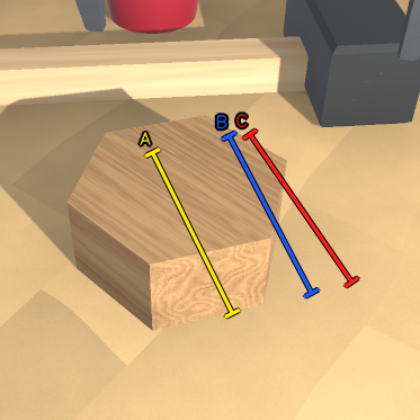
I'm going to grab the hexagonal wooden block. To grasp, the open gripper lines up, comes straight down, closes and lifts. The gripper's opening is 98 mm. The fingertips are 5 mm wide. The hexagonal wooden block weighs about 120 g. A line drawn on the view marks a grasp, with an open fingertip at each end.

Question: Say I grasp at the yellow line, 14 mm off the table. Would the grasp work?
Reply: Yes
